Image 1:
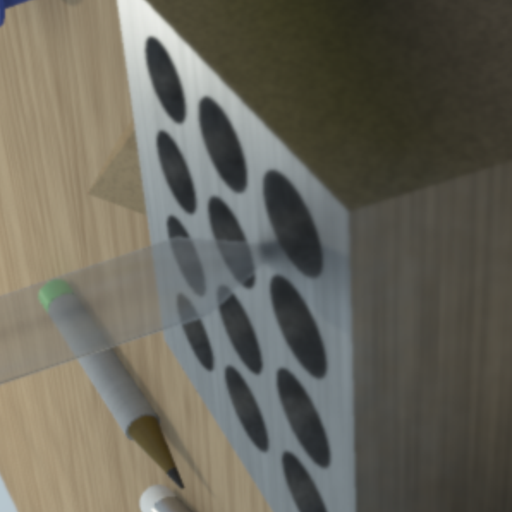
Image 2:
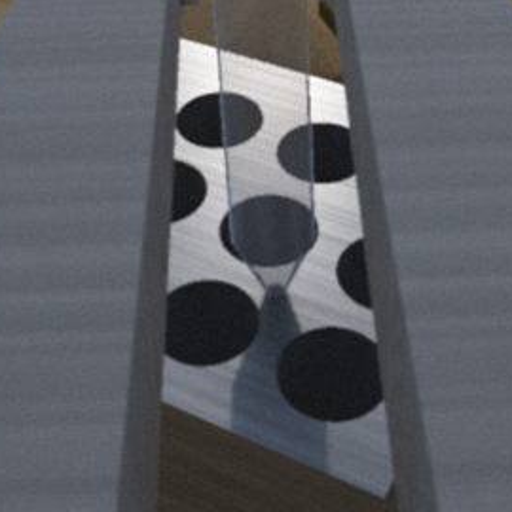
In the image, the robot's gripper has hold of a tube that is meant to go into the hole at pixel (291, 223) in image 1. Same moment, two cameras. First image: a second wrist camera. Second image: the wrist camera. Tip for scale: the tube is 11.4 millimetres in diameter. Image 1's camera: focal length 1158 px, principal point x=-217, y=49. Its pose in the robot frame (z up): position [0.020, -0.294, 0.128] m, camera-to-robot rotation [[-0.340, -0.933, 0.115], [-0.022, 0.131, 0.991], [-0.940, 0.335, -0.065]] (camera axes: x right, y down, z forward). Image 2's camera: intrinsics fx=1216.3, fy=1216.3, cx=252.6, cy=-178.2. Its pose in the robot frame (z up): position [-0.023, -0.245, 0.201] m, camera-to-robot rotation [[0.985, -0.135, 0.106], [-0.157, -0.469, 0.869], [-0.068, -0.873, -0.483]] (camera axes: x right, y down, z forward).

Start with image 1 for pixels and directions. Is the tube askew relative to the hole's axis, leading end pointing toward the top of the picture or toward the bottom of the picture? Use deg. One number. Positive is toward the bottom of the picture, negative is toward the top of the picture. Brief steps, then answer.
Leading end at x=260, y=253
30 mm back along its center line: x=58, y=320
If it were straight, that would be at x=56, y=317
The difference has a component of 3.7 px toward the bottom of the picture
At about 7.41 px/mm, that's 3.7 / 7.41 = 0.5 mm
Its tail end leans asin(0.5 / 30) = 1° that way, so its leading end points toward the top of the picture
Answer: -1
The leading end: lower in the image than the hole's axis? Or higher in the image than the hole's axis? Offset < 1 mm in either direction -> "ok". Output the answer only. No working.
Lower
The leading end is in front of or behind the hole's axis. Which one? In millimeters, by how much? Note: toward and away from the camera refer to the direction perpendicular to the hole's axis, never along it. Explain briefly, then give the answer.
Image 1: leading end at x=260, y=253, hole at x=291, y=223
Image 2: leading end at x=275, y=289, hole at x=333, y=372
Let g be the gap along the axis, d the offset away from image 1's camera, and s the offset downward in image 1
s ≈ 2.4 mm
In image 1 it looks 5.3 mm out along the axis: 0.94 g + 0.34 d = 5.3
In image 2 it looks 10.3 mm out along the axis: 0.65 g + 0.71 d - 0.27 s = 10.3
Solving: g = 0.1 mm, d = 15.3 mm
Answer: Behind, 15.3 mm
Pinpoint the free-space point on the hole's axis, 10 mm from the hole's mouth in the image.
x=217, y=247
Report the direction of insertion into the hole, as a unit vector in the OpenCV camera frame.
[0.95, -0.30, 0.00]
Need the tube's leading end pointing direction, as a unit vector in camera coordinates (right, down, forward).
[0.95, -0.32, 0.01]
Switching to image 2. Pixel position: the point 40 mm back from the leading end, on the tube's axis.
x=262, y=50
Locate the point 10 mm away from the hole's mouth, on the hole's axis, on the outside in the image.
x=332, y=314
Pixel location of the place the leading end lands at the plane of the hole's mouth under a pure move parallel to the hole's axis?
x=276, y=289
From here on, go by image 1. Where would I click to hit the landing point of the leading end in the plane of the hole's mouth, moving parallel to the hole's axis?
x=261, y=252
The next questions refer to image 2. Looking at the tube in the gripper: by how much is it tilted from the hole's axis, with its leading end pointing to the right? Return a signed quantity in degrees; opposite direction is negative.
+1
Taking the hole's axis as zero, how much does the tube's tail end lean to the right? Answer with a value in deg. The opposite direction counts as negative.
-1
